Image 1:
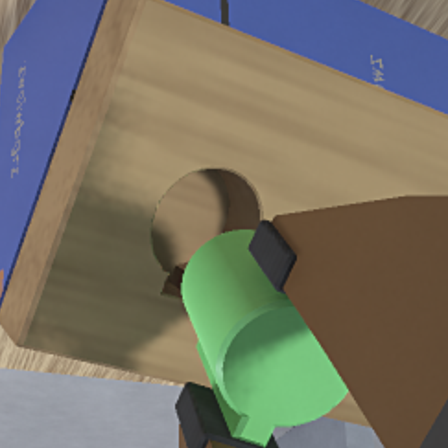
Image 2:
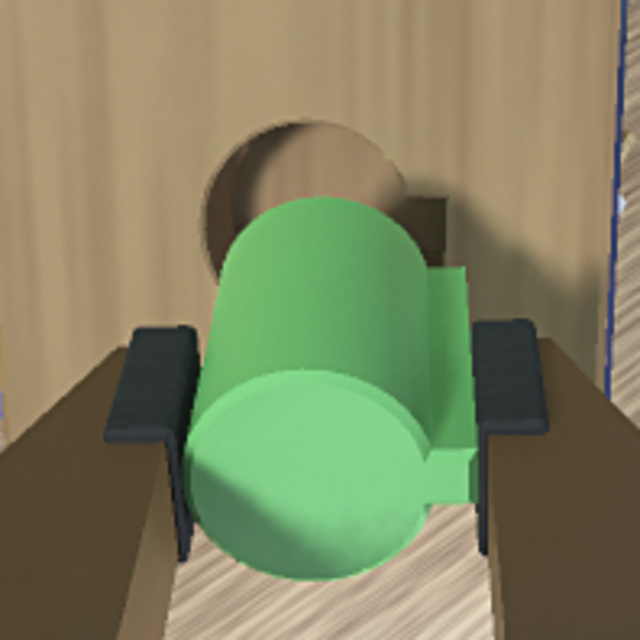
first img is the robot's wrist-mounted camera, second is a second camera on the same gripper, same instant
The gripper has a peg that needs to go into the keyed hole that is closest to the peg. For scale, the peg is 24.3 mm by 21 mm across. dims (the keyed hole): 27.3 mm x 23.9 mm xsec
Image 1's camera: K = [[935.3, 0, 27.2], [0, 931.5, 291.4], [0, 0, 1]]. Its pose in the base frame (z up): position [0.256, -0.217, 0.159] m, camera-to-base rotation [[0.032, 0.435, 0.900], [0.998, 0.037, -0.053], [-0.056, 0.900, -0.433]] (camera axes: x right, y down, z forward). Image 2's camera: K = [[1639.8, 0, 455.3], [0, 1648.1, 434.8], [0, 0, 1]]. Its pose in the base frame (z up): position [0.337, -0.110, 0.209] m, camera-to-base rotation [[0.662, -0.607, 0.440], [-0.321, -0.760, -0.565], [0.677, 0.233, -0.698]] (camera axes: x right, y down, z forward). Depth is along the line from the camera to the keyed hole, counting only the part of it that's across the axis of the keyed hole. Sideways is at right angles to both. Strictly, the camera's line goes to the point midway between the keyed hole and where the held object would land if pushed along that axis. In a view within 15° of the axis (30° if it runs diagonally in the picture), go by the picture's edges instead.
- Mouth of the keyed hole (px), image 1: (207, 227)
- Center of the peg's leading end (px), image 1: (239, 283)
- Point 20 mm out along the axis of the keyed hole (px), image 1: (258, 256)
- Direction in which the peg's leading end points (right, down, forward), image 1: [0.00, -0.37, 0.93]
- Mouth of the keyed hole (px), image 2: (308, 232)
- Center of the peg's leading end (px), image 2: (326, 290)
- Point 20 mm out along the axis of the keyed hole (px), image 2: (271, 269)
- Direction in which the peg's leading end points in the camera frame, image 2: [-0.03, -0.53, 0.84]
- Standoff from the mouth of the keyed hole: 20.4 mm
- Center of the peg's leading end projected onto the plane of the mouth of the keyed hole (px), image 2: (358, 250)
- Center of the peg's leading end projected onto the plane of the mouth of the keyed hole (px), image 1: (189, 251)
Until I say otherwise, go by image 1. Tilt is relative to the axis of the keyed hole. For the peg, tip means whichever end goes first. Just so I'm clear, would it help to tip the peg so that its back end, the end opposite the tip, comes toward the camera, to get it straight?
No
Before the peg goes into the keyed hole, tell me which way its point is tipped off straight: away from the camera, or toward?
Away
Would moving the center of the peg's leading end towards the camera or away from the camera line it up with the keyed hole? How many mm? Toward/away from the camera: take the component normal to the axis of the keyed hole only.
0.6 mm away
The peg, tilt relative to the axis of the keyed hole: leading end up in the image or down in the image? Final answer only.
Up
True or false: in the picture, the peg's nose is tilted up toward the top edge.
True
